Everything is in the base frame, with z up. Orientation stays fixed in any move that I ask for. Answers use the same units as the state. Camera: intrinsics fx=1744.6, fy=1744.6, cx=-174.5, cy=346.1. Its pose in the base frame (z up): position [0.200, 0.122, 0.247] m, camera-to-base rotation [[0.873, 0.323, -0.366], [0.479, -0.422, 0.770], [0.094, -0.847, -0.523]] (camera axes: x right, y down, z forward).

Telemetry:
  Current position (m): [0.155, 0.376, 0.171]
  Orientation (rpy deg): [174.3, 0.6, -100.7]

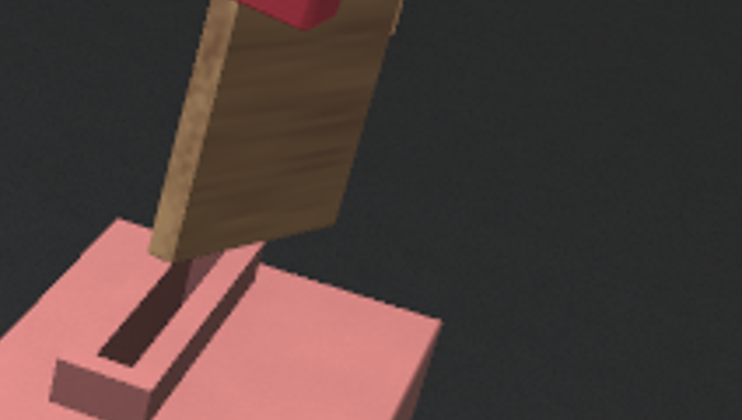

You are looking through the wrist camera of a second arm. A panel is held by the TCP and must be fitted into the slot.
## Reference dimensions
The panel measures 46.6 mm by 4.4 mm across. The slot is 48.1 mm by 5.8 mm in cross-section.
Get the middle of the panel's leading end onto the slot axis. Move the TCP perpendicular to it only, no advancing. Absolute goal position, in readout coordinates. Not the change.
[0.147, 0.369, 0.171]
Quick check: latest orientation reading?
[174.3, 0.6, -100.7]
